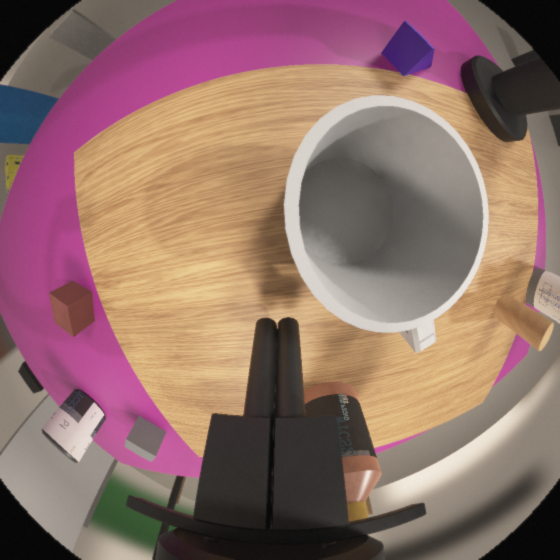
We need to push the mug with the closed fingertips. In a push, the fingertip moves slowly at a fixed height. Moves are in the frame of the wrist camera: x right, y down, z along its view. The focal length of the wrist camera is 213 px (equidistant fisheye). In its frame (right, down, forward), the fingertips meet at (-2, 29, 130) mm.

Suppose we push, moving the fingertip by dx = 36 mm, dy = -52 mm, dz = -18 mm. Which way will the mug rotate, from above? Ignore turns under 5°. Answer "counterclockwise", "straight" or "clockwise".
straight
